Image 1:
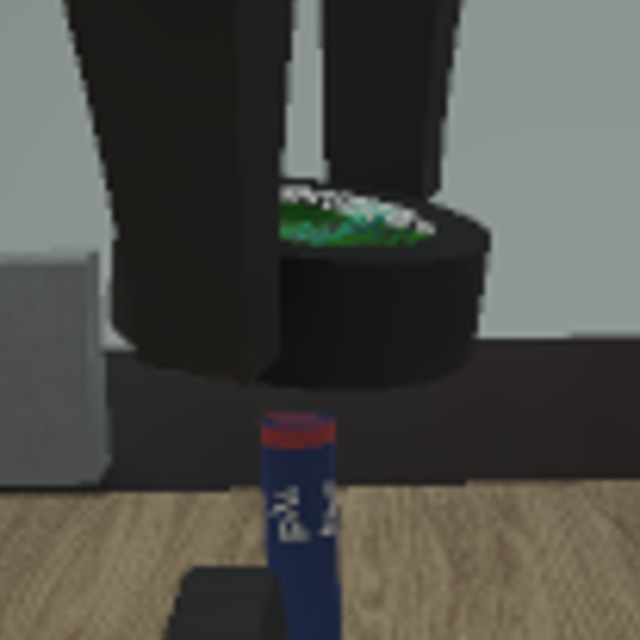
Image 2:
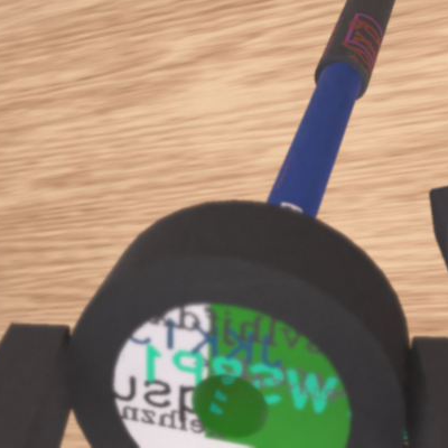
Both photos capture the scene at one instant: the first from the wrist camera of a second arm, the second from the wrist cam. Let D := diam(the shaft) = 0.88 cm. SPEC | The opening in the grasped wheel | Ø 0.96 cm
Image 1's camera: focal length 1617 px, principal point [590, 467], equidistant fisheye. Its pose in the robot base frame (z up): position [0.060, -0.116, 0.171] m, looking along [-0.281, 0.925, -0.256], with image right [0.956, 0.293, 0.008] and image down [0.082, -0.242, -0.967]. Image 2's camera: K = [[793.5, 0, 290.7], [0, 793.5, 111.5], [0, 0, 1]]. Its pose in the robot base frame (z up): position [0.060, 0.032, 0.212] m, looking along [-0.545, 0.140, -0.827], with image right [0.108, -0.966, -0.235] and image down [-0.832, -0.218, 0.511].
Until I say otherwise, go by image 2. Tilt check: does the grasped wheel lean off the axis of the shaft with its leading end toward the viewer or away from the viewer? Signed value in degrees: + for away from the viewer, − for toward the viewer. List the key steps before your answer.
If it were straight, the grasped wheel would be seen about 50° from end-on
It's seen about 40° from end-on
Its back end leans 50 - 40 = 10° toward the viewer, so its leading end points away from the viewer
Answer: 10
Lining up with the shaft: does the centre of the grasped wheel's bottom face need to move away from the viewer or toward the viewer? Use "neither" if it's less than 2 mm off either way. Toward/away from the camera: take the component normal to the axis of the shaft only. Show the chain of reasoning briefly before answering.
Image 2: leading end at [254, 333], shaft at [264, 279]
Image 1: leading end at [291, 333], shaft at [296, 420]
Let g be the gap along the axis, d the offset away from image 2's camera, and s the offset to the right in image 2
s ≈ 1.4 mm
In image 2 it looks 7.1 mm out along the axis: 0.72 g + 0.7 d - 0.01 s = 7.1
In image 1 it looks 10.0 mm out along the axis: 0.97 g + 0.14 d - 0.18 s = 10.0
Solving: g = 10.7 mm, d = -0.8 mm
Answer: neither
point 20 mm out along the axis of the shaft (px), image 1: [291, 250]
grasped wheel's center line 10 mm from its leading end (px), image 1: [300, 248]
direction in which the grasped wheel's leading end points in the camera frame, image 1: [-0.16, 0.93, 0.34]
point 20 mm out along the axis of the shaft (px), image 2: [222, 387]
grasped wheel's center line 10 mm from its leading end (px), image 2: [237, 383]
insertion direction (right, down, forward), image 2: [0.24, -0.51, 0.83]
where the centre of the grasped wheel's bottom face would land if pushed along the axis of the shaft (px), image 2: [274, 280]
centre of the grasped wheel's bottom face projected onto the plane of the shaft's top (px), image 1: [294, 423]
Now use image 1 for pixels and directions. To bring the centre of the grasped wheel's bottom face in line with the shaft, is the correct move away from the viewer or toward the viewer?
away
